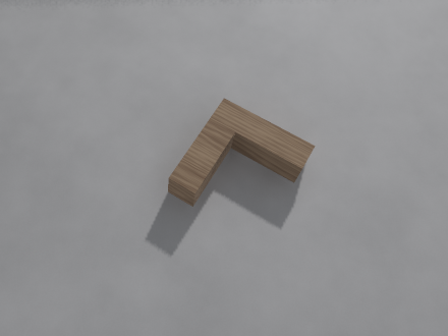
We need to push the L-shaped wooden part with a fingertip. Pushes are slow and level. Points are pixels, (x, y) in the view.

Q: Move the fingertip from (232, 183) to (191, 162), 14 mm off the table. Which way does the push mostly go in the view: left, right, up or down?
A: left

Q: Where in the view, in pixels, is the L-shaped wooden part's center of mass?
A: (234, 149)

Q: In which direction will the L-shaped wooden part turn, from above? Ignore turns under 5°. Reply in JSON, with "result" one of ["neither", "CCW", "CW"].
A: {"result": "CW"}
